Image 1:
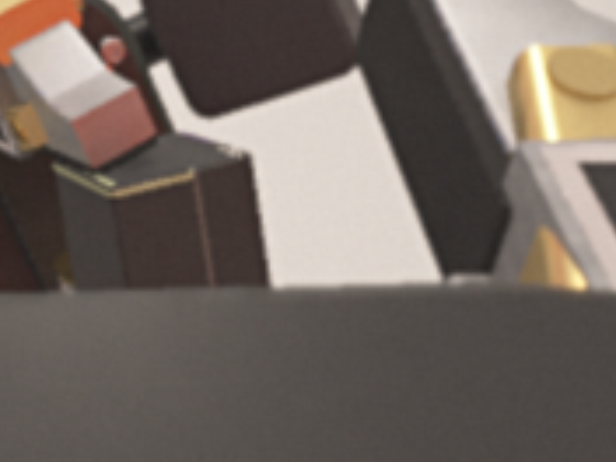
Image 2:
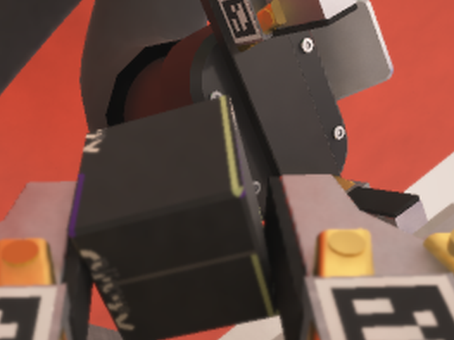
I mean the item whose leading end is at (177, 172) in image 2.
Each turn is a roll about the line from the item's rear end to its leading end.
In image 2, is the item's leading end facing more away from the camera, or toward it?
away

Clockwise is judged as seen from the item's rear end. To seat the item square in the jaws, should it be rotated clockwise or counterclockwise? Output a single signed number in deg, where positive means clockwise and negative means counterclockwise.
+16

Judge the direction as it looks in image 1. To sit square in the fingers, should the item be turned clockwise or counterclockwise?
counterclockwise

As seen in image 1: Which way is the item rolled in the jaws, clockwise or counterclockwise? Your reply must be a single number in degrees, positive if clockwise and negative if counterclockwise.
+16
